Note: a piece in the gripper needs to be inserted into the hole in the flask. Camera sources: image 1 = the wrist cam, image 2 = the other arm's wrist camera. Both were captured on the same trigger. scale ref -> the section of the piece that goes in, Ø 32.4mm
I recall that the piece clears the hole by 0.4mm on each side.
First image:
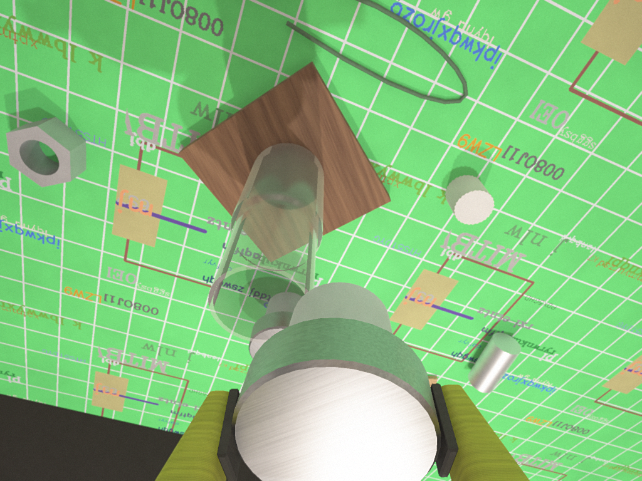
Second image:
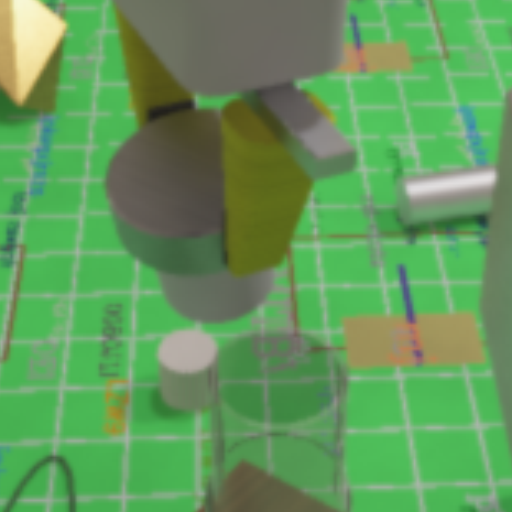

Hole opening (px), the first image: [260, 306]
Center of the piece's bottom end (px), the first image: [340, 324]
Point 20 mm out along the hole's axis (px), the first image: [251, 352]
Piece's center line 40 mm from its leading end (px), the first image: [334, 435]
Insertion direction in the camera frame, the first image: [0.02, -0.55, 0.83]
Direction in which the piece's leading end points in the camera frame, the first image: [0.08, -0.42, 0.91]
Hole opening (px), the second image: [278, 375]
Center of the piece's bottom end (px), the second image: [218, 278]
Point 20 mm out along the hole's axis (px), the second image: [278, 319]
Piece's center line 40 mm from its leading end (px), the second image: [195, 173]
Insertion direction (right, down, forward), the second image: [0.00, 0.80, 0.60]
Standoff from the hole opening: 13 mm
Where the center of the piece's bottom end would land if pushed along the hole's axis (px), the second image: [219, 313]
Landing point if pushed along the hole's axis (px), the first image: [339, 296]
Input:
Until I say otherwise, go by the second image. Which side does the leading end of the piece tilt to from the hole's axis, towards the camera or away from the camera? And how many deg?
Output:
Away, 6.7°
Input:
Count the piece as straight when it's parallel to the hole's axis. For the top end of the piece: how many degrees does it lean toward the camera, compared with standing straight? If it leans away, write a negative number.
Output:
+6.7°
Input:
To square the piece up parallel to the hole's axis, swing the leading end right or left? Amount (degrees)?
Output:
Left, 6.5°
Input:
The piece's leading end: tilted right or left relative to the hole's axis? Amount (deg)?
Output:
Right, 6.5°
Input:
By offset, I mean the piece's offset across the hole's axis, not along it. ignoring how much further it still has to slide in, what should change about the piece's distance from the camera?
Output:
make it closer
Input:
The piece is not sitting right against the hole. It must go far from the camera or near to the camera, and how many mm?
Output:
Near to the camera, by 23 mm.
